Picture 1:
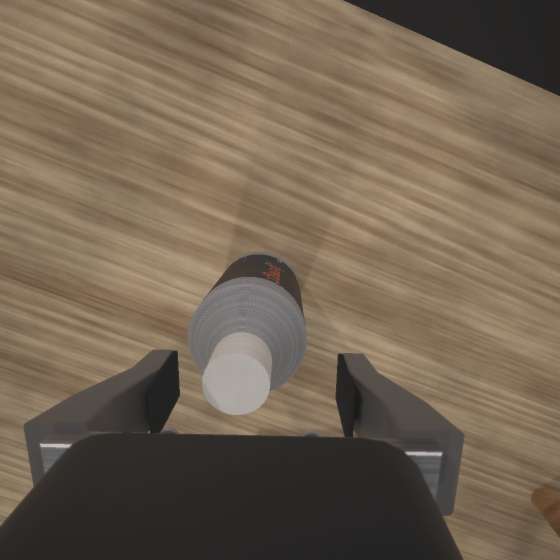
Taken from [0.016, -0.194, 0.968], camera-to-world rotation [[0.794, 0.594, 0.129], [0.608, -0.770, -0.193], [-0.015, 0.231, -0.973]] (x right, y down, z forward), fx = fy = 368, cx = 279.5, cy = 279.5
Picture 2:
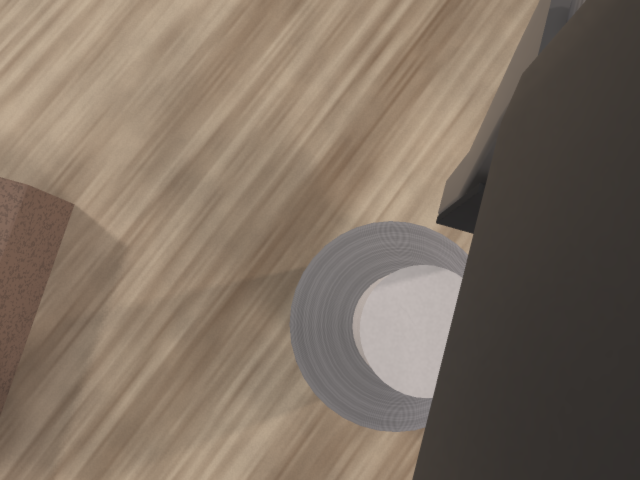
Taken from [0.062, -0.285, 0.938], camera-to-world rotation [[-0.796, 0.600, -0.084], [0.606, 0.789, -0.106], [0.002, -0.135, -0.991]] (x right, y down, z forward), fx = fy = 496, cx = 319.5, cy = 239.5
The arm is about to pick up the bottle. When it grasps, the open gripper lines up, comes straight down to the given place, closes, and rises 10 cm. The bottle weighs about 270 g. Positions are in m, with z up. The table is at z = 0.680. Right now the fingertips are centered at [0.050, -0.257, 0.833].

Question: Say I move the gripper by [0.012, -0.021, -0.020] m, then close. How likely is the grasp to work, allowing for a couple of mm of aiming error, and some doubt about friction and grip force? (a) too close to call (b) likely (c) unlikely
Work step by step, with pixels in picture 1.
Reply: Open fingertips: [187, 400] and [321, 403]
Their height above the table: 0.133 m
Way in: clear.
The fingers overlap it by 0.018 m from their tips.
They meet a corner or a slope.
That's too steep for friction to hold.
Answer: c
